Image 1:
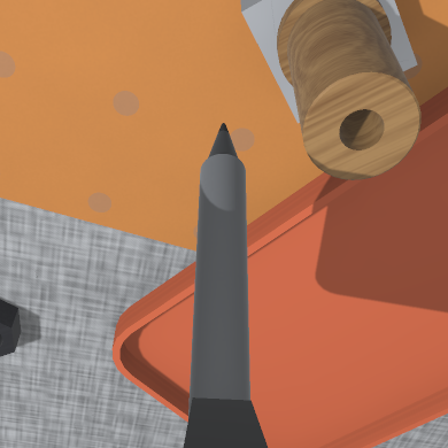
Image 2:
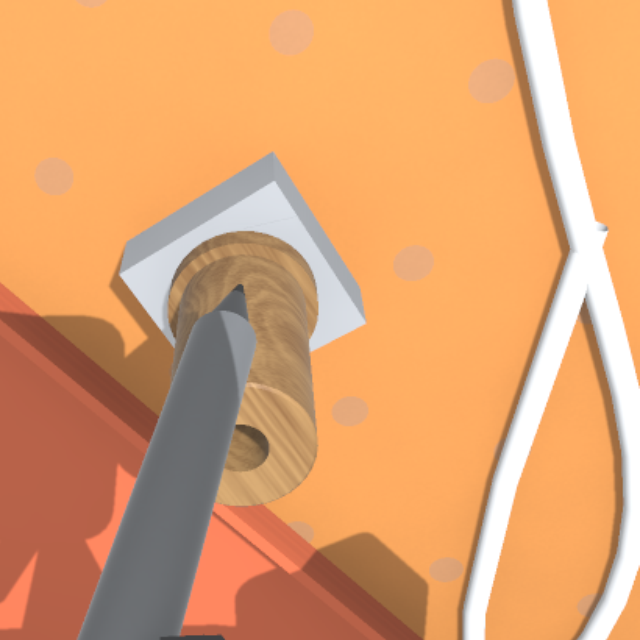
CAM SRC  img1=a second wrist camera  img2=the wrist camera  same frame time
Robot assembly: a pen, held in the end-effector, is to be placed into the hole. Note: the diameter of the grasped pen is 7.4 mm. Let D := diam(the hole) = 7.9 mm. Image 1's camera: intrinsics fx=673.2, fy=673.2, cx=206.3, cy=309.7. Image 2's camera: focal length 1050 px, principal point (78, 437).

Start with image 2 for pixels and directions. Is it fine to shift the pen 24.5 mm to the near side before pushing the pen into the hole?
No. That move goes the wrong way. Tilt the pen's tail end 8 degrees right, pivoting on its leading end. Shift the pen 24.5 mm to the far side. Then push it straight in.
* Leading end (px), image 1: (223, 124)
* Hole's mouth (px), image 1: (361, 130)
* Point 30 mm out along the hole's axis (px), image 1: (393, 228)
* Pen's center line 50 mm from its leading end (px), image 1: (220, 351)
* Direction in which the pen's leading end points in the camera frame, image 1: [0.02, -0.76, 0.65]
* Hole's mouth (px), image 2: (239, 448)
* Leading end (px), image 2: (240, 286)
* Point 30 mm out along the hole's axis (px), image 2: (237, 603)
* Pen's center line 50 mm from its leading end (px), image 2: (156, 551)
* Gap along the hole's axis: 0.2 mm
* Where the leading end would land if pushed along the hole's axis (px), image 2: (240, 285)
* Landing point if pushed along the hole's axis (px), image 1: (223, 124)
